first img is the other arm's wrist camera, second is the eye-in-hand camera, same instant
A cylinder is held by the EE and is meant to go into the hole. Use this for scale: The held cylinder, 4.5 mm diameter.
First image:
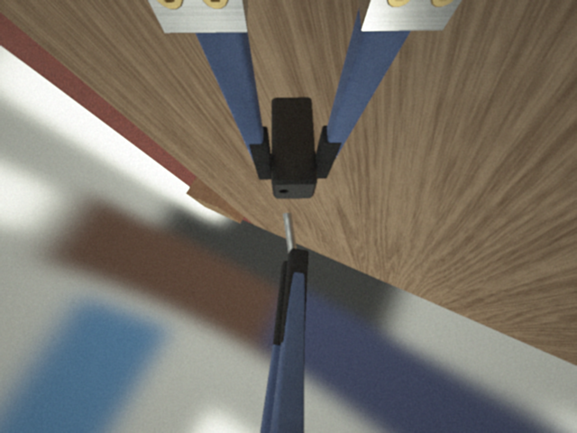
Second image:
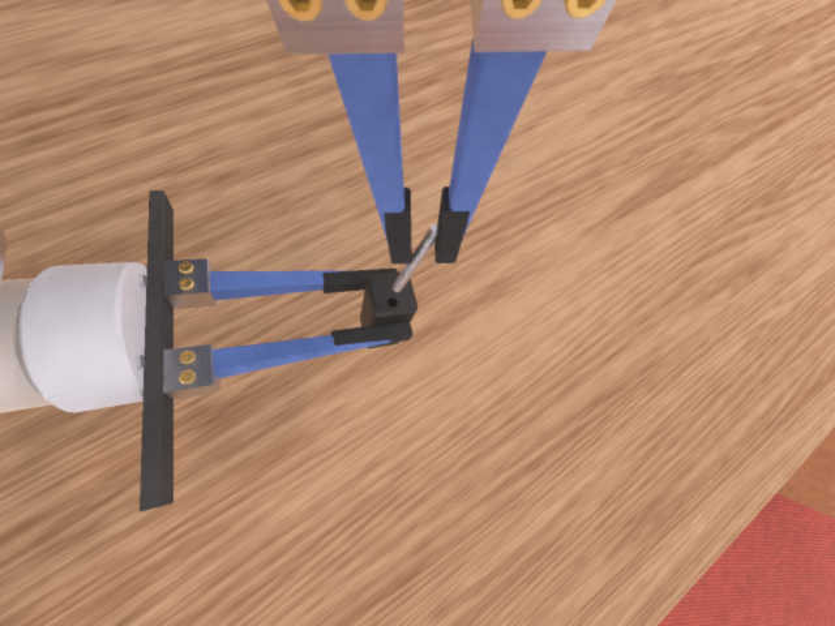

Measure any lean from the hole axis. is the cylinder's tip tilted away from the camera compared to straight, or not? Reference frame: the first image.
no

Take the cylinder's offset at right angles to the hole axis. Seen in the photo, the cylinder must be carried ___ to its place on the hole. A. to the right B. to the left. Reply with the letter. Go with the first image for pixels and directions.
B

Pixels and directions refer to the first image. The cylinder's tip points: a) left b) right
a

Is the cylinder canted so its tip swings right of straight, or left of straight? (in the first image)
Left

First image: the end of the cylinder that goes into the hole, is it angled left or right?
left
